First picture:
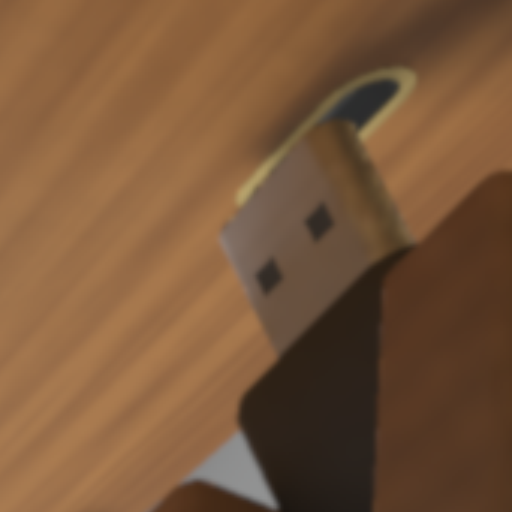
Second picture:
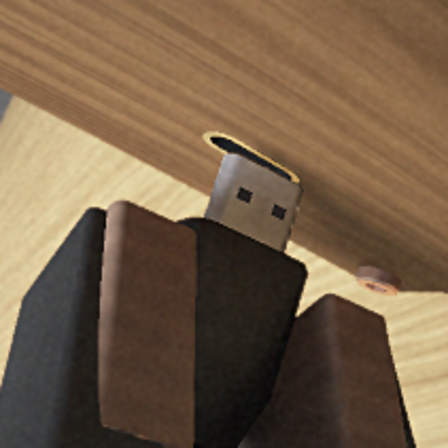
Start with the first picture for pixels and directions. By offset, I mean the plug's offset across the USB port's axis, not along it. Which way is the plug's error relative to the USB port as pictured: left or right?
Left
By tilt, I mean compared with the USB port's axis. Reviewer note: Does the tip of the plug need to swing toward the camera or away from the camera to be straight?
The tip needs to swing 3° toward the camera.
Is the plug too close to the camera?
Yes.
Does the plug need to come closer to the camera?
No.
